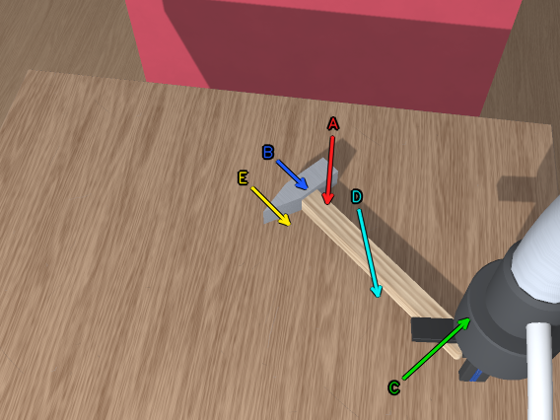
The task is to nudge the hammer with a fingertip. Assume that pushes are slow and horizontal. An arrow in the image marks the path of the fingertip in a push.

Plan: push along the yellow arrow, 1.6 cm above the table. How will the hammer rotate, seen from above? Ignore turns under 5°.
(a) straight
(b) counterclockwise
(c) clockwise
b
